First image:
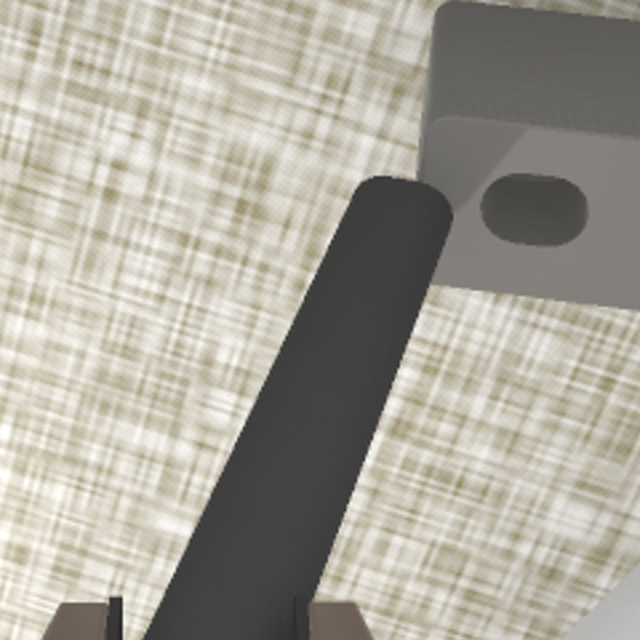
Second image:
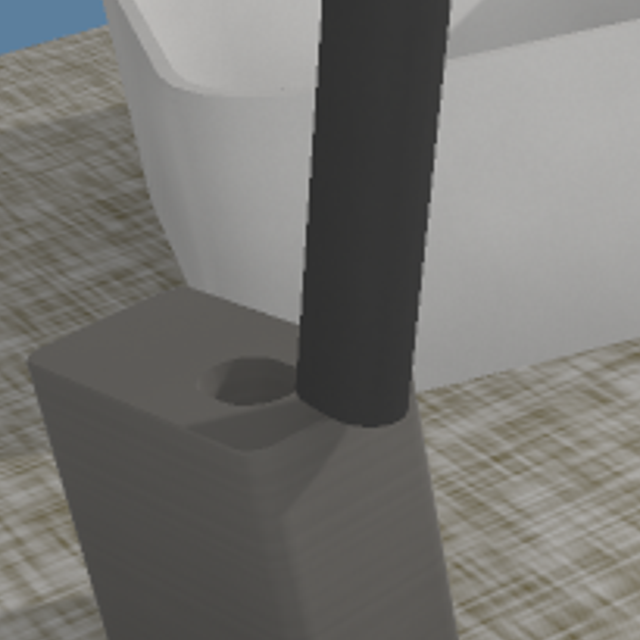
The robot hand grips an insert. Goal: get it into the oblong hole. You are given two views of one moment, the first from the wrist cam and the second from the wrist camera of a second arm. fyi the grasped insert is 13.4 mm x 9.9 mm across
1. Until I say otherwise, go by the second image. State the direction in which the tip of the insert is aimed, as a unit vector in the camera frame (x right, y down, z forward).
[-0.14, 0.81, 0.57]

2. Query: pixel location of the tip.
(351, 398)

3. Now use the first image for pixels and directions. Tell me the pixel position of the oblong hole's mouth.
(534, 210)

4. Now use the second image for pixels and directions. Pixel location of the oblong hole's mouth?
(250, 380)

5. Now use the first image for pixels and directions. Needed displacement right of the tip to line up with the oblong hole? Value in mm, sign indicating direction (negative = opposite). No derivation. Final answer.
17.0

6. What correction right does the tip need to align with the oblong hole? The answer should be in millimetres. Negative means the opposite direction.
17.0

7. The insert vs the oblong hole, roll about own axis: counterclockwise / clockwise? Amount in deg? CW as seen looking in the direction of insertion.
counterclockwise, 3°

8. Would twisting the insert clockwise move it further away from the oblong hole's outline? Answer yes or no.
No

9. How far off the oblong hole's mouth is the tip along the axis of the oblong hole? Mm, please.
1.7 mm

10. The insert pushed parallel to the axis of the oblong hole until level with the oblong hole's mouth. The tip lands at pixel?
(403, 202)

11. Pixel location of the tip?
(402, 209)

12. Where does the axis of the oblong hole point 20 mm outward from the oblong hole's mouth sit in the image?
(540, 292)

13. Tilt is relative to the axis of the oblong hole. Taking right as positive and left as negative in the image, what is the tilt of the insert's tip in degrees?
12°

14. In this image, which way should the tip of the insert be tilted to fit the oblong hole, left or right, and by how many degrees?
Left, 12 degrees

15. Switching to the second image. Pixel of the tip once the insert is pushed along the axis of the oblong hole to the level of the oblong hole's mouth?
(354, 412)

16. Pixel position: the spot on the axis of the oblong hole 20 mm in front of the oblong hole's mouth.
(213, 216)

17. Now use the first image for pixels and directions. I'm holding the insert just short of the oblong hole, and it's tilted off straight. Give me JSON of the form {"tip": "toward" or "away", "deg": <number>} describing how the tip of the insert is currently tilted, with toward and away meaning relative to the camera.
{"tip": "toward", "deg": 8}

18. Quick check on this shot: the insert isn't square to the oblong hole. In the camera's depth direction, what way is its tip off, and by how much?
Toward the camera, 8°
